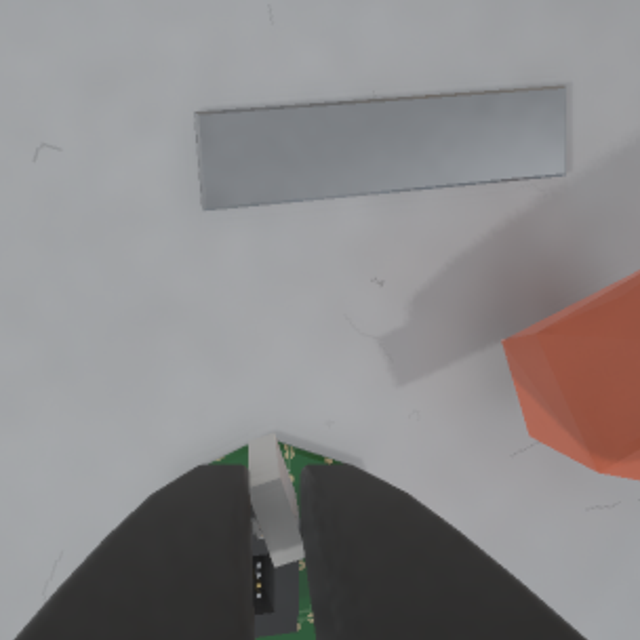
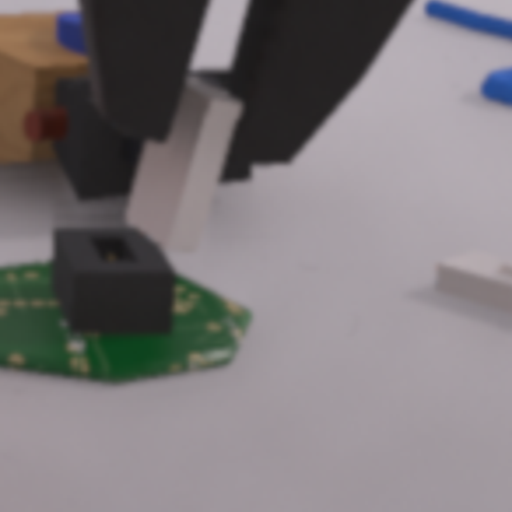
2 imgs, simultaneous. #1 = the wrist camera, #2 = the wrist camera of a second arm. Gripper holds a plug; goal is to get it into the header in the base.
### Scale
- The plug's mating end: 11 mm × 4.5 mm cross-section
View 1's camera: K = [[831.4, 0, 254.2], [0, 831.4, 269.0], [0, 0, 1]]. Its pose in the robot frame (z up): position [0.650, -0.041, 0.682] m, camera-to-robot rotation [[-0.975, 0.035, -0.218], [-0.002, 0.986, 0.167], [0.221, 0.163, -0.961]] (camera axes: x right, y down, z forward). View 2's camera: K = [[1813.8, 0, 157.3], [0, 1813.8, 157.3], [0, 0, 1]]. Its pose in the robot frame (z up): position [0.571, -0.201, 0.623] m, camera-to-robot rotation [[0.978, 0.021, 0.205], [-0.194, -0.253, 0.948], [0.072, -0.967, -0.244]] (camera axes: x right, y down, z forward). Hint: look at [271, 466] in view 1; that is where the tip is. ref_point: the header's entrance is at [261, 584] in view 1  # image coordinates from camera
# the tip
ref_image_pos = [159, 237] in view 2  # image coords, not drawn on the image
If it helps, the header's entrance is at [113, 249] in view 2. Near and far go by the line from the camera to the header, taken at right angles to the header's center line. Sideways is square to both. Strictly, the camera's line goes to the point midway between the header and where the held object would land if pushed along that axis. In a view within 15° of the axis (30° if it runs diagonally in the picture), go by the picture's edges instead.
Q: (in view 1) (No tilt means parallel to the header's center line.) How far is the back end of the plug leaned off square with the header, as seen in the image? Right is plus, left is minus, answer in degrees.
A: -11°
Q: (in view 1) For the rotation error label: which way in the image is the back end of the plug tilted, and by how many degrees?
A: Left, 11°
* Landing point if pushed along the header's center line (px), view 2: [154, 312]
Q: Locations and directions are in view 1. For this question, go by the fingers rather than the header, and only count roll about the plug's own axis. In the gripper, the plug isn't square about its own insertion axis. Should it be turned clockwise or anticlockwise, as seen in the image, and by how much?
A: clockwise, 19°
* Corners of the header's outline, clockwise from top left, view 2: [88, 237], [124, 237], [138, 262], [102, 261]
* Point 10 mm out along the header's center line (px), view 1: [274, 616]
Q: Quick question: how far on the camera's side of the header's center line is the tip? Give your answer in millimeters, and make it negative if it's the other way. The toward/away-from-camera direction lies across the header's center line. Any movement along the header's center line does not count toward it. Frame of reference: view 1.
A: 24.6
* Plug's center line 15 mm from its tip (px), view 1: [275, 507]
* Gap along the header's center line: 10.1 mm
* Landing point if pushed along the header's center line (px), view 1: [257, 443]
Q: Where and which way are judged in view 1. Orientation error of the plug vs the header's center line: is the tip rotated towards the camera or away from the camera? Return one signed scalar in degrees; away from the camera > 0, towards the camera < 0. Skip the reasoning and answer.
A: 5
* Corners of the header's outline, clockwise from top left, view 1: [247, 556], [275, 553], [274, 612], [247, 616]
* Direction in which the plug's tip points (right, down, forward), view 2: [-0.27, 0.94, 0.20]
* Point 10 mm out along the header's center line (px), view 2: [118, 181]
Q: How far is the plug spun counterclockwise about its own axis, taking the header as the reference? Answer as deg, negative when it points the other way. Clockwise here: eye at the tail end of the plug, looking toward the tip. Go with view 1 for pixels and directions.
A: 19
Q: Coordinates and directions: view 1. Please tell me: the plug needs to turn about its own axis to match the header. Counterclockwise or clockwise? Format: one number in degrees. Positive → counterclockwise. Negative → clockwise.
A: -19
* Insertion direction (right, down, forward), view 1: [-0.22, -0.16, 0.96]
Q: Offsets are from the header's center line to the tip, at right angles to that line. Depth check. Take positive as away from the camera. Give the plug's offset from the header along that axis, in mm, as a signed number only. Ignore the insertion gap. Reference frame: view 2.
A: -26.2
